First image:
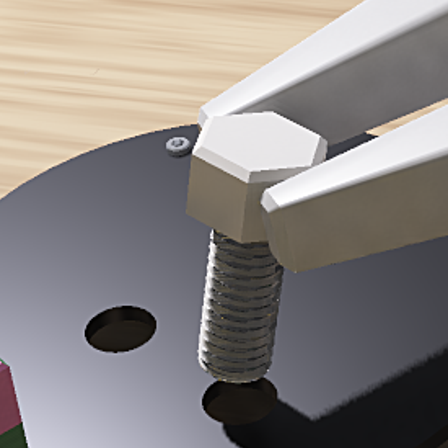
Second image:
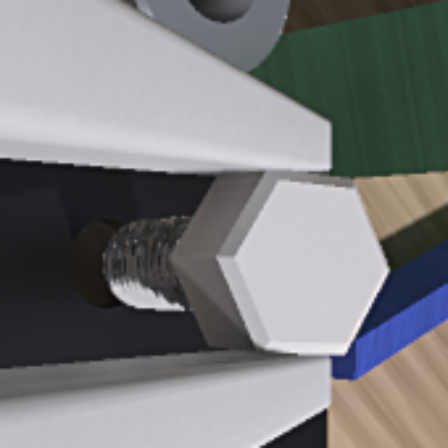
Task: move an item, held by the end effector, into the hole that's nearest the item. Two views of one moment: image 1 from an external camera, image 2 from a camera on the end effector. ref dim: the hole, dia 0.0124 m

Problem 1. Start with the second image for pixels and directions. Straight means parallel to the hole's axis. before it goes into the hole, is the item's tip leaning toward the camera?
no
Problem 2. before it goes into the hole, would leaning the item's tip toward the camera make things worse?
no
